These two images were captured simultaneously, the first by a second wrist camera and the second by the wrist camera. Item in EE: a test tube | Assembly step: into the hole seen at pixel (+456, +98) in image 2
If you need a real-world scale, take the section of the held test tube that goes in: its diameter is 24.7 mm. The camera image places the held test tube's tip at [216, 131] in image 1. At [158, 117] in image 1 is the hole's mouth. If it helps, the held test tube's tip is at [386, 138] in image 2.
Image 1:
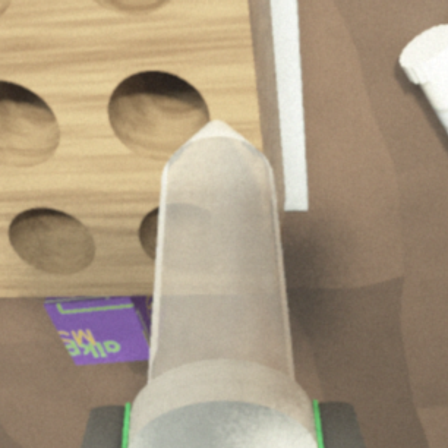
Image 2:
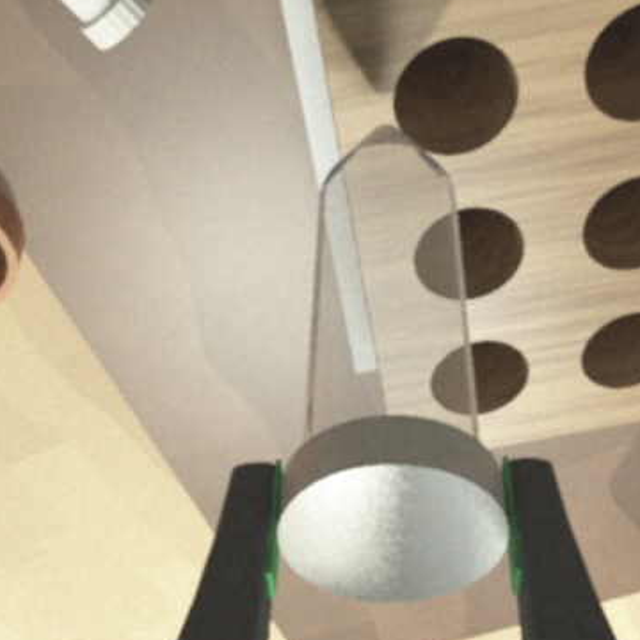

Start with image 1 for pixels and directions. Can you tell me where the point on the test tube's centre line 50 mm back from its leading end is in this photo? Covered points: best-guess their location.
[219, 268]
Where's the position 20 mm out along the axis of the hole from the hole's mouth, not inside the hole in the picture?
[145, 165]
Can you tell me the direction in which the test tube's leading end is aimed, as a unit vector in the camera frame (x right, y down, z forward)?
[0.00, -0.72, 0.70]
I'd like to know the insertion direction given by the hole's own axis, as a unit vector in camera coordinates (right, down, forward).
[0.12, -0.74, 0.66]
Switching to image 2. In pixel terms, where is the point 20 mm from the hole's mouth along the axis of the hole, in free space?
[475, 147]
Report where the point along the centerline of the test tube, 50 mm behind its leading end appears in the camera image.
[388, 303]
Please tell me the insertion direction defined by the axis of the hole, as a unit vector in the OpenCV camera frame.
[-0.12, -0.68, 0.73]
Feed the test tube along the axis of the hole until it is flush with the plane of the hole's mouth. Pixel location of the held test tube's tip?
[380, 116]
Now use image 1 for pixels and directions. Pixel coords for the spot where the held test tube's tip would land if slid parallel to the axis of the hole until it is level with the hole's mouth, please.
[220, 111]
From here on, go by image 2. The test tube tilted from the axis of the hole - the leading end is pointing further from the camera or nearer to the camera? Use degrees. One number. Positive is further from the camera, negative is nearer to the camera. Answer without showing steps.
0
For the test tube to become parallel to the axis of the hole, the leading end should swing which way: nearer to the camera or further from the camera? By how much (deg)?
0 deg
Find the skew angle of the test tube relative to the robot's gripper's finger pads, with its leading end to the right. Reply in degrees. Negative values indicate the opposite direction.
0
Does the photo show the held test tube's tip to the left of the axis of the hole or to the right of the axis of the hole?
Left
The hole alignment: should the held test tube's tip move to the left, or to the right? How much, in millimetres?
Right, 15.6 mm
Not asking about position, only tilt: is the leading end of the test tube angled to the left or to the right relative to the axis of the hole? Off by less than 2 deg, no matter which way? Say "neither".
Right
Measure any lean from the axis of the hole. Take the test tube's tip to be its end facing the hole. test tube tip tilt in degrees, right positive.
7
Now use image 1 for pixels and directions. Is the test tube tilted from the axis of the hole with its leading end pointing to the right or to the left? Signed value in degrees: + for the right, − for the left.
-6
